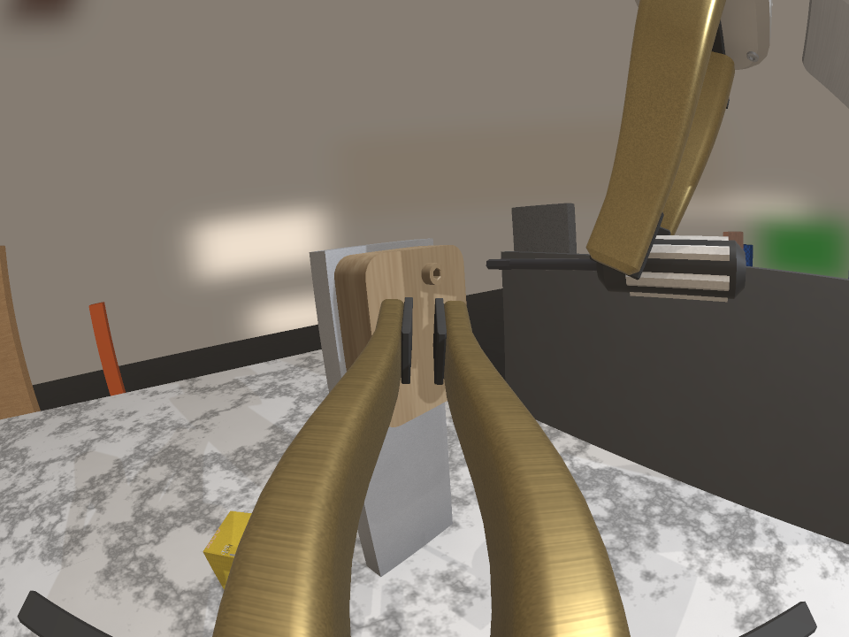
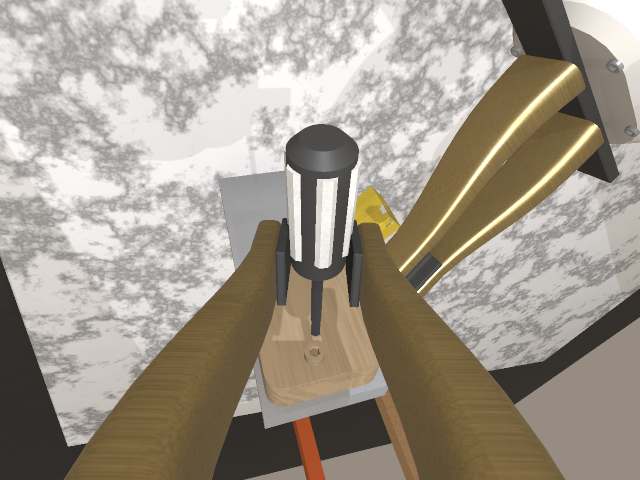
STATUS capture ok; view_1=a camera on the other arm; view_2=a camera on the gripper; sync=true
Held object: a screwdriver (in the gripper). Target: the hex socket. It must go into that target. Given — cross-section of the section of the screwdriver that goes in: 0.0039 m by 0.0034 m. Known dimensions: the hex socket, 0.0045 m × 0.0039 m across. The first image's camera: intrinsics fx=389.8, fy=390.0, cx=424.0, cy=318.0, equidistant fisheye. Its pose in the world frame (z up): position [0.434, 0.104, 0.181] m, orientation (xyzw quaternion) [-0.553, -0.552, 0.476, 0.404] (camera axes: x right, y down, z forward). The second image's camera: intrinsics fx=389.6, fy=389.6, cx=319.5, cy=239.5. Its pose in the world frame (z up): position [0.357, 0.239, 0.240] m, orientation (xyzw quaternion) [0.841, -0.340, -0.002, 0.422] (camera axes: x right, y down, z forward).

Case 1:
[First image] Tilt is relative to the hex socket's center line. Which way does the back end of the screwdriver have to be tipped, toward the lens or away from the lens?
Toward the lens
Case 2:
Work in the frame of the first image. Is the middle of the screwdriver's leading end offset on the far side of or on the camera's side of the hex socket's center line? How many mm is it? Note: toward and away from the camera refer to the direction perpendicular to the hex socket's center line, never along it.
1.7 mm to the far side
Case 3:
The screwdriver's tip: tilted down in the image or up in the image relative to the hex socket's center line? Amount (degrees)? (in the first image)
1° down
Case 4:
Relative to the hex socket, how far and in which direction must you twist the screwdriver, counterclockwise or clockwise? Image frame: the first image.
Twist it 15° counterclockwise.
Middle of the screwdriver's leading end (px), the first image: (488, 264)
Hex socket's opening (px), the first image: (437, 274)
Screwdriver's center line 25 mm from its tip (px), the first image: (550, 264)
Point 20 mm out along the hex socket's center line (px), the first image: (477, 275)
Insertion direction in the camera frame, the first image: [-0.72, -0.10, 0.69]
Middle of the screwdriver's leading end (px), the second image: (315, 332)
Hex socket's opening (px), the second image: (314, 351)
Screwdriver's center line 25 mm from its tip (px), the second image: (316, 296)
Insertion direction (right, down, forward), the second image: [-0.06, 0.68, 0.73]
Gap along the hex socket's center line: 23.8 mm
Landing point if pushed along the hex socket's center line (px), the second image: (312, 360)
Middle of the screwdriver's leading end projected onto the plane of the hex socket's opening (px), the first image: (440, 263)
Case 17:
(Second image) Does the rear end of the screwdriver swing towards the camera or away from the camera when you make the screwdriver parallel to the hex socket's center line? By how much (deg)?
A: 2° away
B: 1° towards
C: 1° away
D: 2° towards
A
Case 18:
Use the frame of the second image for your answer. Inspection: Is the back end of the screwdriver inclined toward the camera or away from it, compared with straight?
The back end is inclined 2° toward the camera.
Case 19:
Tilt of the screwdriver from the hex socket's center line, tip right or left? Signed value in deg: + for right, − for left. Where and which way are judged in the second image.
+2
